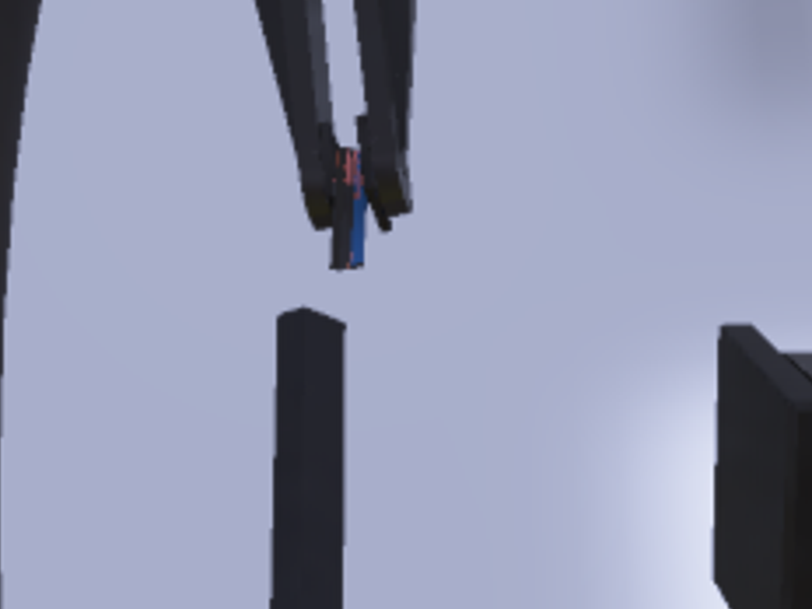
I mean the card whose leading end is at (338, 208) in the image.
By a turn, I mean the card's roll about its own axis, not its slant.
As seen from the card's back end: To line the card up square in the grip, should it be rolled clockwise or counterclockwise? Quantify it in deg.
clockwise, 14 deg
